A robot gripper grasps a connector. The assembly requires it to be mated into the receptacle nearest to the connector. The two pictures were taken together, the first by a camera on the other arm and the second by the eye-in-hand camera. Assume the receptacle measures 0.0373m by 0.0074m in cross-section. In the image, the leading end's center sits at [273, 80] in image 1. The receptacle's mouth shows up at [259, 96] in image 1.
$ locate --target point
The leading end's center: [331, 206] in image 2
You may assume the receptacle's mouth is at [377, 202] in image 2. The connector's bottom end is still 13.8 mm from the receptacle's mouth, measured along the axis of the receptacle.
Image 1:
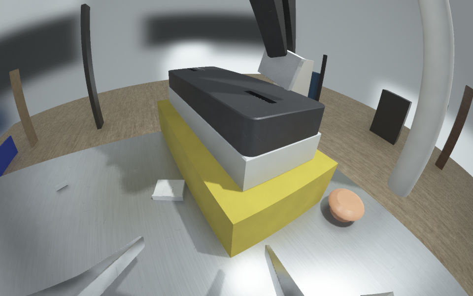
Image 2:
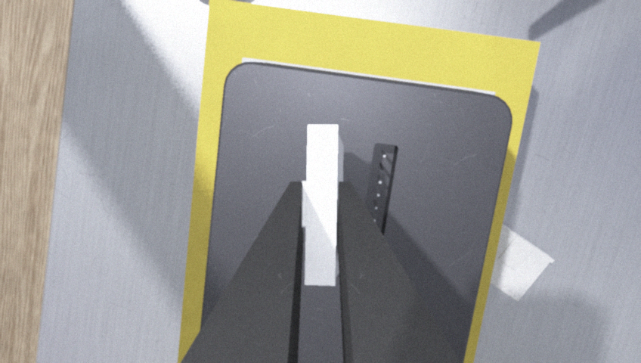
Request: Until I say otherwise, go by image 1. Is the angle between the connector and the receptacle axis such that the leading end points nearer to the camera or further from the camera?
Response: Further

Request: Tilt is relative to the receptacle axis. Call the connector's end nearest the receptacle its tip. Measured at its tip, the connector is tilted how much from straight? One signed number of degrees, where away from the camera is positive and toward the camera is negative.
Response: +8°

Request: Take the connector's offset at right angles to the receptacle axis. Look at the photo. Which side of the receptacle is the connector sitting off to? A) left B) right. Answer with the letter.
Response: B

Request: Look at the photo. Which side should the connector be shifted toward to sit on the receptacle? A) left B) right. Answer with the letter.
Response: A

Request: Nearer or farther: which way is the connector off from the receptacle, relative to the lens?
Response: Farther

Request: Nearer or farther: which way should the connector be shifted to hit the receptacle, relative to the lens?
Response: Nearer

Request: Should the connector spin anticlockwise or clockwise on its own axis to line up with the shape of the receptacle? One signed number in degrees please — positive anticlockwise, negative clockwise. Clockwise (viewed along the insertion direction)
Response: -8

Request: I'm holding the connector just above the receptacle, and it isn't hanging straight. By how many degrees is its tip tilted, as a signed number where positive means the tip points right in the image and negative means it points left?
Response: -13°

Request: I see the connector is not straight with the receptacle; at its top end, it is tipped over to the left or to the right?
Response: It is tipped to the right.
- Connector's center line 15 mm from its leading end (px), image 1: [279, 64]
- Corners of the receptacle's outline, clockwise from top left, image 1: [243, 91], [249, 90], [277, 102], [270, 103]
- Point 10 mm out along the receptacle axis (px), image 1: [260, 84]
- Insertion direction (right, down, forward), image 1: [-0.05, 0.84, 0.54]
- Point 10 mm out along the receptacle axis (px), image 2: [379, 210]
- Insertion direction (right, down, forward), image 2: [0.05, -0.20, 0.98]
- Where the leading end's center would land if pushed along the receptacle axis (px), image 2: [332, 195]
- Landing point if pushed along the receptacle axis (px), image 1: [271, 95]
